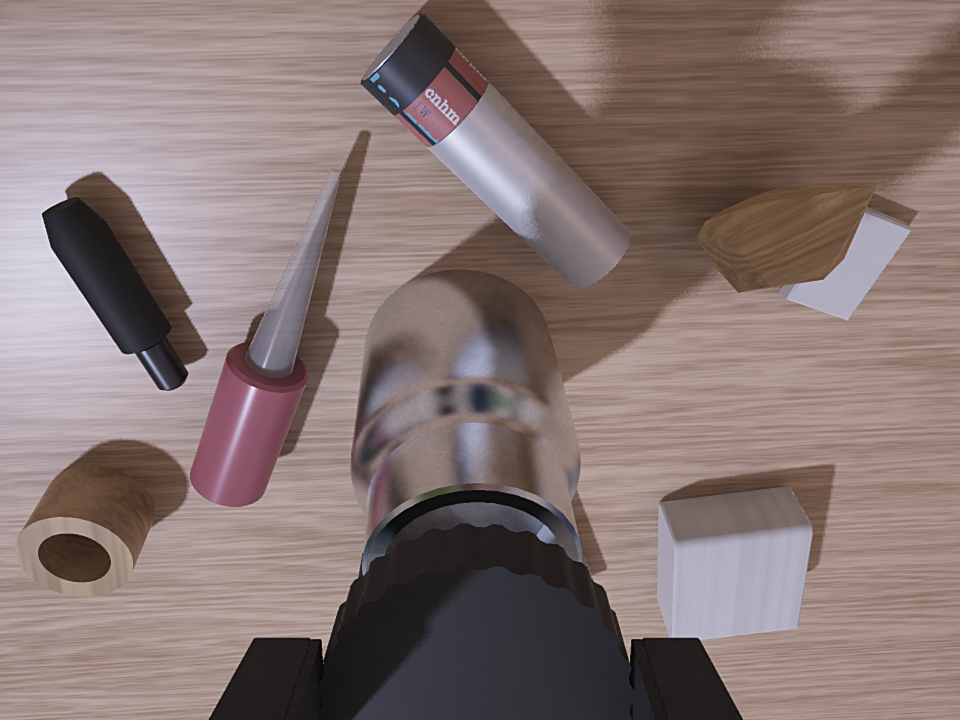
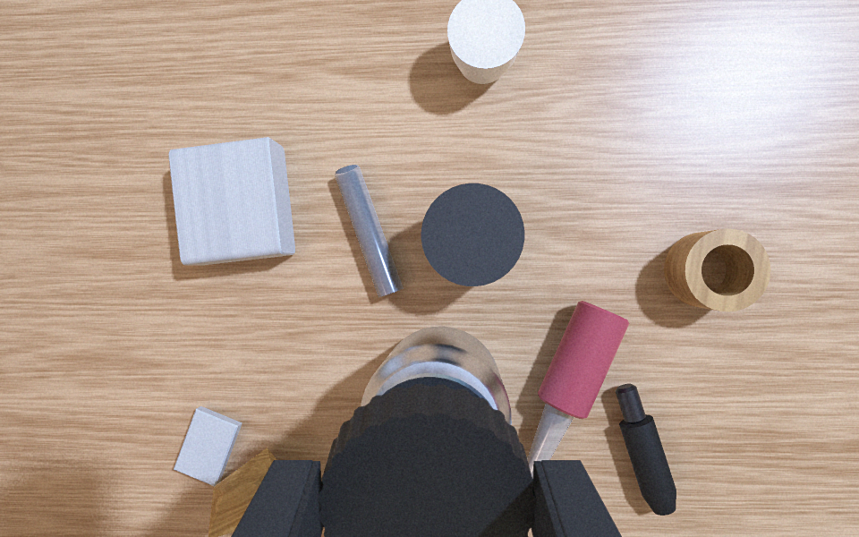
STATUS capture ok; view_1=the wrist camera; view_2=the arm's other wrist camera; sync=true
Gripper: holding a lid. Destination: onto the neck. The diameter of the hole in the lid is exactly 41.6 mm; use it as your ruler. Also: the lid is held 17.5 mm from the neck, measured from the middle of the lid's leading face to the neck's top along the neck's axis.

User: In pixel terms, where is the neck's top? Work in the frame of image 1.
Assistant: [473, 570]
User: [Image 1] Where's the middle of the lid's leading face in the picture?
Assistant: [476, 653]
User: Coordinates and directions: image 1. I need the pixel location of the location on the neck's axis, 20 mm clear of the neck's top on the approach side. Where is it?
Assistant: [479, 665]
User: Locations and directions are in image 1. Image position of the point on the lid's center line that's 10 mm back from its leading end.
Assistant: [476, 696]
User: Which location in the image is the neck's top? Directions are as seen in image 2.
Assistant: [430, 448]
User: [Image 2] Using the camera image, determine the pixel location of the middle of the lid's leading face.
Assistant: [427, 472]
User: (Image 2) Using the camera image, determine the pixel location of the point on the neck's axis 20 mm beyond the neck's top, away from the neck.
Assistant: [425, 477]
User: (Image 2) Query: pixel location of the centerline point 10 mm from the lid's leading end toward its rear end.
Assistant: [427, 502]
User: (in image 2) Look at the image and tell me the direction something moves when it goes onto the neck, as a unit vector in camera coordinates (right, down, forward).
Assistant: [0.06, -0.01, 1.00]
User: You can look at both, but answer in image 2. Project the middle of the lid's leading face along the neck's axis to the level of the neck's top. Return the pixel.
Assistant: [431, 447]
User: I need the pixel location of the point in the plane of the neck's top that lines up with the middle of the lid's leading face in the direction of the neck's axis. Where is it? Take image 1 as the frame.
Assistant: [471, 570]
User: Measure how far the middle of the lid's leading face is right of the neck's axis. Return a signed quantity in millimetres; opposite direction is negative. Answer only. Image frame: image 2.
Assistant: 0.3
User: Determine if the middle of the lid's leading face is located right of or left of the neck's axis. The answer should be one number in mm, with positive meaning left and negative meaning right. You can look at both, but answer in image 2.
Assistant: -0.3
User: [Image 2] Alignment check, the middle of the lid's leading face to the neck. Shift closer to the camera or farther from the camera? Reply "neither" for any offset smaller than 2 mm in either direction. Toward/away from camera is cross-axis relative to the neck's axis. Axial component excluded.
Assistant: neither
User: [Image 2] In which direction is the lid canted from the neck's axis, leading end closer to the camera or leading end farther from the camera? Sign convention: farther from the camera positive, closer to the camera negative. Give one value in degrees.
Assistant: -15.3
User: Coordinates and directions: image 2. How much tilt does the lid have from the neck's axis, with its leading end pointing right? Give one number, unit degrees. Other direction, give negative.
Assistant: -5.7
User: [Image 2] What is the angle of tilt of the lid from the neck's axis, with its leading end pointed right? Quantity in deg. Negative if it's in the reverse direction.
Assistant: -5.7
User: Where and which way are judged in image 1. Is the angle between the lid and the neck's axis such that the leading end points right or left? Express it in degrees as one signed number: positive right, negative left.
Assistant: 2.6
